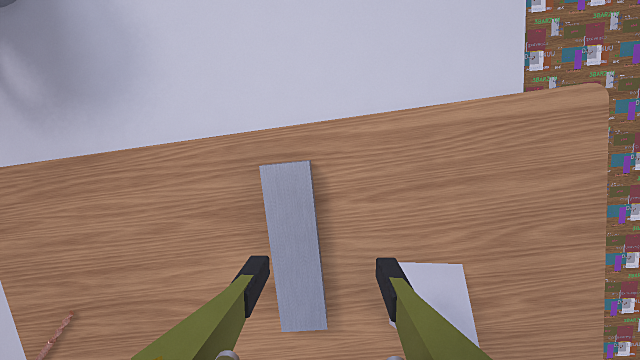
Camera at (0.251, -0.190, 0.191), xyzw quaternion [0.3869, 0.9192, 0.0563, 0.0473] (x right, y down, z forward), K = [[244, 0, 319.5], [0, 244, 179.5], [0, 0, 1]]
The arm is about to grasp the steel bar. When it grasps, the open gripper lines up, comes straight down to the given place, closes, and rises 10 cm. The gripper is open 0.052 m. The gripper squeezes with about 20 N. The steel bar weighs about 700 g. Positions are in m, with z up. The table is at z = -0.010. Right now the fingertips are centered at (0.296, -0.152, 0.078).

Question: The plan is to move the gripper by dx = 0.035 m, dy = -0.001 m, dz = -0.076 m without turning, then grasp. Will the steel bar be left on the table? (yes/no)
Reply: no

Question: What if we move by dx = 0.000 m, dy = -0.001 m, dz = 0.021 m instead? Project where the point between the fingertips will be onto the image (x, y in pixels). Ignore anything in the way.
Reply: (317, 289)

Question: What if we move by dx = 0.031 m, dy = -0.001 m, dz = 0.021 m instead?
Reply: (267, 337)

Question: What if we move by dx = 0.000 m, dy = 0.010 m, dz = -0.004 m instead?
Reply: (336, 276)

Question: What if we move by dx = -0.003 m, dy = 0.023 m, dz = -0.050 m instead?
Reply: (351, 251)
